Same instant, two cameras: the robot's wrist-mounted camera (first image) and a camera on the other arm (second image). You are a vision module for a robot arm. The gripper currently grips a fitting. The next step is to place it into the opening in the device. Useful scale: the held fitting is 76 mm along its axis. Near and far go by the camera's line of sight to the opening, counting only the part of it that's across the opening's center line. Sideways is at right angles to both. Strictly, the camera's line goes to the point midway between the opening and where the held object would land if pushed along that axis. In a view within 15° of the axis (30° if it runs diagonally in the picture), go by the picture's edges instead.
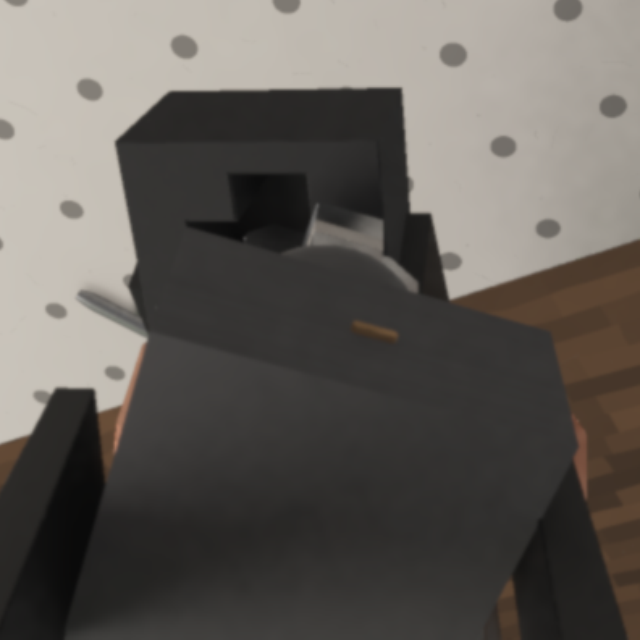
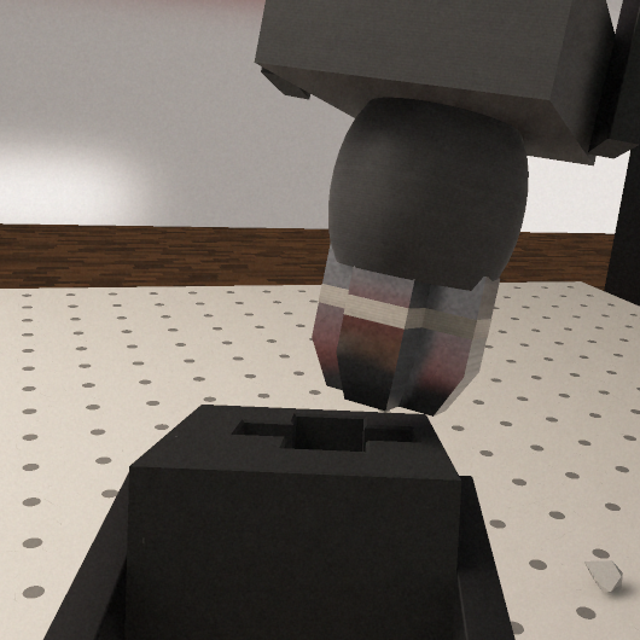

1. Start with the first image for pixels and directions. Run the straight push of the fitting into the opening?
Not yet. Swing the fitting's tail end 9 deg left, pivoting on its tip. Turn it 23 deg counterclockwise, as seen from its tail end. Move the fitting 8 mm left and 7 mm away from the camera. Then slide it straight in.
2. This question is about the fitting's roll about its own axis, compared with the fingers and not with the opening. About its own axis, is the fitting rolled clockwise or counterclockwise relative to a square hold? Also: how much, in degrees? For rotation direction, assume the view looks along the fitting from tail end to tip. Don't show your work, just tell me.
clockwise, 17 deg
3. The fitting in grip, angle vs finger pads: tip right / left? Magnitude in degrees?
0 deg
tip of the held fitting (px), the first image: [326, 260]
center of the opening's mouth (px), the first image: [278, 256]
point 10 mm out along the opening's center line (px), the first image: [264, 281]
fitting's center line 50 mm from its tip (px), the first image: [308, 438]
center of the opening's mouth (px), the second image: [327, 430]
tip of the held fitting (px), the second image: [386, 398]
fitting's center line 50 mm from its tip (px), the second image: [441, 137]
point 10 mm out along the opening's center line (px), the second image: [330, 377]
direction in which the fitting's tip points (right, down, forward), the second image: [-0.20, 0.97, 0.12]
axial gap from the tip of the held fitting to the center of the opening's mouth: 6 mm
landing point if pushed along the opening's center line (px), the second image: [384, 430]
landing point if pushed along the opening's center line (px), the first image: [332, 244]
